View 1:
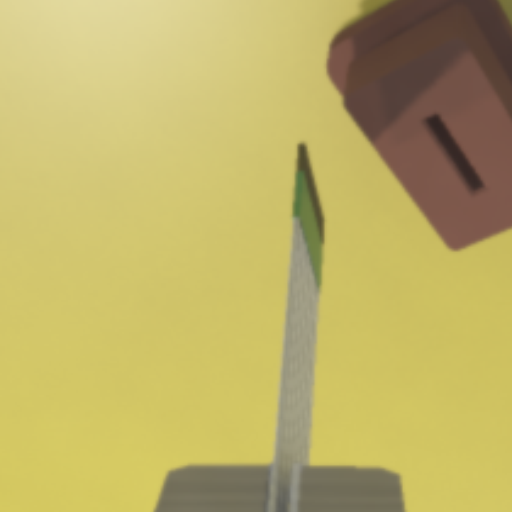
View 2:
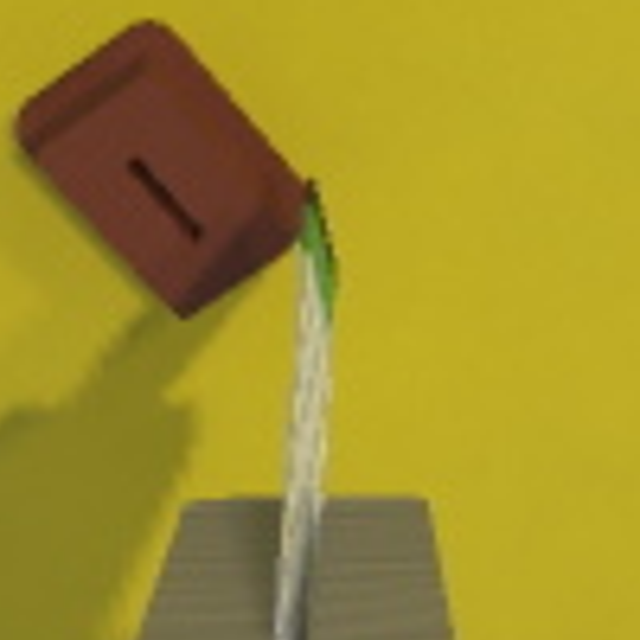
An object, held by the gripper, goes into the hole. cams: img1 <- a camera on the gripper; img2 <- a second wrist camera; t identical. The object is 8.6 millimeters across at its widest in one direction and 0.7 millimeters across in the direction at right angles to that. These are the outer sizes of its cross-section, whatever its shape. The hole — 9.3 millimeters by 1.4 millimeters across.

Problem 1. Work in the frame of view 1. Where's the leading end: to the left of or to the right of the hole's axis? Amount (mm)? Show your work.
Leading end at [311, 183], hole at [455, 155]
Gap along the axis ≈ 5.1 mm
Pushed straight in, it lands at [318, 147]
Its miss has a component of 137.7 px left
Scale that way ≈ 10.58 px/mm
Offset = 137.7 / 10.58 = 13.0 mm
So: 13.0 mm left
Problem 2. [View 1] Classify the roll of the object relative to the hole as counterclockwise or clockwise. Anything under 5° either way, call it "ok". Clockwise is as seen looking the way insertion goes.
clockwise
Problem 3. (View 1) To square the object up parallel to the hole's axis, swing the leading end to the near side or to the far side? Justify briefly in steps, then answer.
If it were straight, the object would be seen about 41° from end-on
It's seen about 37° from end-on
Its tail end leans 41 - 37 = 4° to the near side, so its leading end points to the far side
So: near side
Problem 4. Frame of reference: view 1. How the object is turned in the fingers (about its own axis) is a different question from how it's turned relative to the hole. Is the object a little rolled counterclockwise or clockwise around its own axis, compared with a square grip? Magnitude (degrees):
9° counterclockwise
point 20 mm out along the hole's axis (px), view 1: [445, 312]
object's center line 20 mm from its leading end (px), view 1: [301, 340]
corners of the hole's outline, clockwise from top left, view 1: [424, 121], [437, 115], [485, 188], [473, 193]
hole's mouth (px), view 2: [164, 202]
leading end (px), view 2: [321, 221]
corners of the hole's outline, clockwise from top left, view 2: [124, 168], [136, 159], [205, 235], [192, 244]
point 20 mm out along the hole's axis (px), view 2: [156, 330]
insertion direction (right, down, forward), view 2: [-0.08, -0.54, 0.84]
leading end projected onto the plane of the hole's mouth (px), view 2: [319, 191]
